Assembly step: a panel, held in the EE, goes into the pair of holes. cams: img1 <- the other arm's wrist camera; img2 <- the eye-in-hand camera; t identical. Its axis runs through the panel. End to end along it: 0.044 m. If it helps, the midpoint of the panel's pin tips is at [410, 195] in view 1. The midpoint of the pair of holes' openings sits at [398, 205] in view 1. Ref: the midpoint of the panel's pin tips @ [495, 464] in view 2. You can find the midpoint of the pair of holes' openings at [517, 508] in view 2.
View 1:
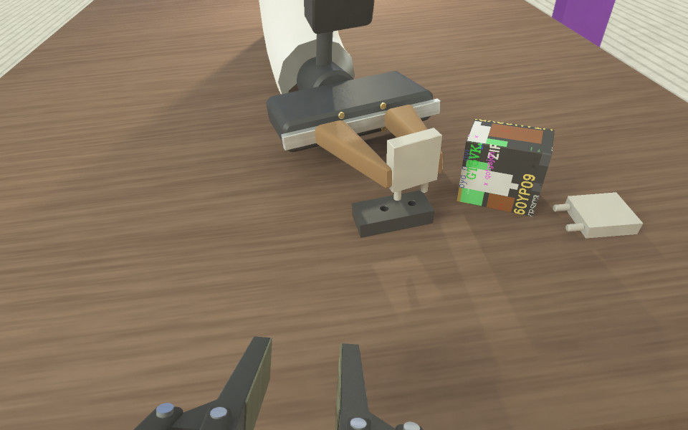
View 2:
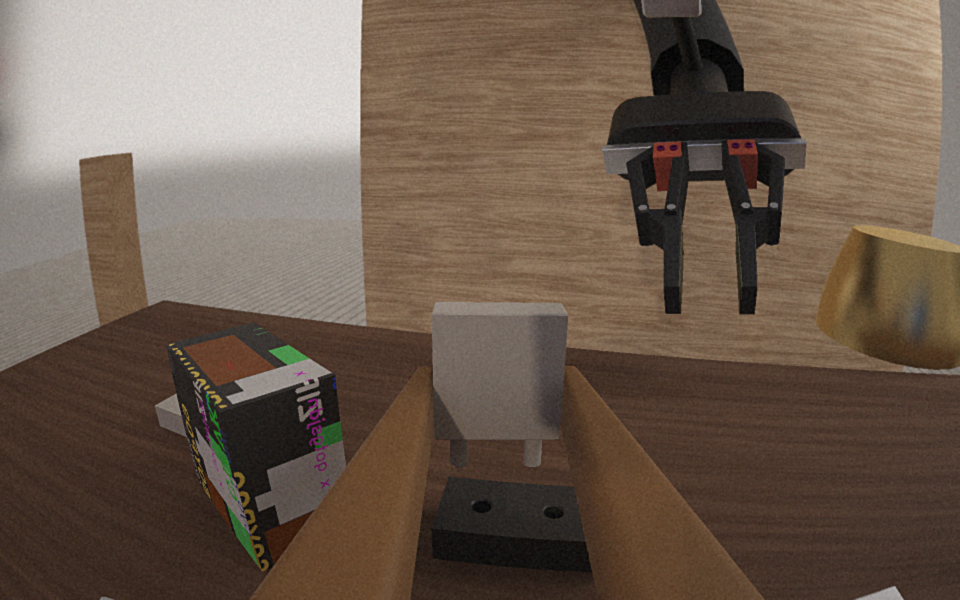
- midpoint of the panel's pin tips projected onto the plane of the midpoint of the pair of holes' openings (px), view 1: [410, 207]
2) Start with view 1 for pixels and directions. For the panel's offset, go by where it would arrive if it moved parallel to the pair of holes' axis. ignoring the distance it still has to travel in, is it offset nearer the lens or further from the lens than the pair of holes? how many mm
nearer the lens, 1.9 mm
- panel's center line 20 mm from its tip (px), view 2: [497, 398]
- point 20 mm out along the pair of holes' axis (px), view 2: [521, 448]
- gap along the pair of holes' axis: 11.1 mm
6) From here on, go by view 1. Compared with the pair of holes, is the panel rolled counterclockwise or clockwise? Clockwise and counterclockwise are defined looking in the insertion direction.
counterclockwise
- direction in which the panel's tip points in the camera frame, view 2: [-0.01, 0.97, 0.26]
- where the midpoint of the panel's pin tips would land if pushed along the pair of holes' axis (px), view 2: [494, 496]
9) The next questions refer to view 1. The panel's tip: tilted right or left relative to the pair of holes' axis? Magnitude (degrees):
0 deg
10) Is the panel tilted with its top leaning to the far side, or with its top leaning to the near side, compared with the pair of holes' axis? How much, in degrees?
near side, 1 deg
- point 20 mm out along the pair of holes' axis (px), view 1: [398, 181]
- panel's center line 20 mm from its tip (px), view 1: [412, 170]
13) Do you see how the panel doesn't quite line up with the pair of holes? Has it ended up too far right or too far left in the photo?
It's ended up too far right.
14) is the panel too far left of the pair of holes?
no
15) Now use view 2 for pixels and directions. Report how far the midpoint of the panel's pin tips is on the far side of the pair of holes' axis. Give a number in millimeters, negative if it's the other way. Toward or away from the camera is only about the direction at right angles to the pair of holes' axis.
5.1
